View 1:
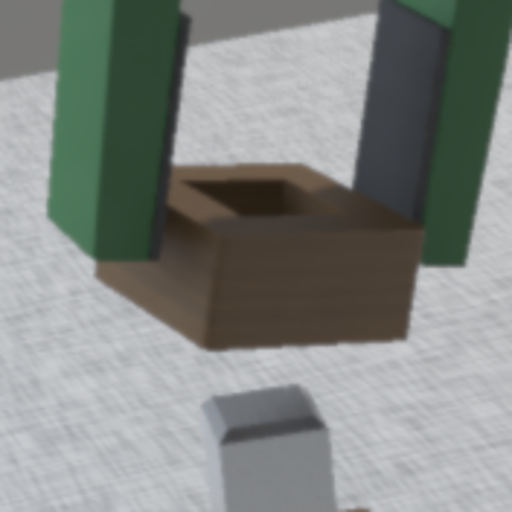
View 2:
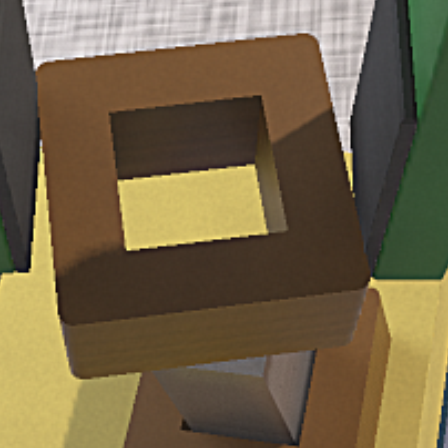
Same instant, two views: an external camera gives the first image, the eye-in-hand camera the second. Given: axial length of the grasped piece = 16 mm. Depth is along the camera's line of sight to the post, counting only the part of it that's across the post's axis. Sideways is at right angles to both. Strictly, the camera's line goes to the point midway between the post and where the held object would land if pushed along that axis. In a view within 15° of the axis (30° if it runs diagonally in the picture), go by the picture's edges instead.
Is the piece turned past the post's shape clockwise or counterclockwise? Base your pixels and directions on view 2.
counterclockwise
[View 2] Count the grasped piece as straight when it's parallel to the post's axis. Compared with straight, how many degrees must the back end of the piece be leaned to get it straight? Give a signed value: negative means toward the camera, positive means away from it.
+7°
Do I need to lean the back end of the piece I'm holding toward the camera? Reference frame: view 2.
No.
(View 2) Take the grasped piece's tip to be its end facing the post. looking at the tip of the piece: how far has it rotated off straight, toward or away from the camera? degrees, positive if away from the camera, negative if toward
+7°
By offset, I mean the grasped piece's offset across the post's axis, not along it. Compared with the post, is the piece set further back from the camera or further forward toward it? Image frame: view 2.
Further back
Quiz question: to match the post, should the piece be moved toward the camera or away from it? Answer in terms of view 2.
Toward it
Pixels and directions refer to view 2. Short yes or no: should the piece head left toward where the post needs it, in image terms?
Yes
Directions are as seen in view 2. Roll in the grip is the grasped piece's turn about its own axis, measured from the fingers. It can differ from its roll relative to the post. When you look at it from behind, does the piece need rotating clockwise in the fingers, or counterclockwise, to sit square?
clockwise
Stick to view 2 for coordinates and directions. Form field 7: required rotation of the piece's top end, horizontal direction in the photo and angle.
Left, 12°
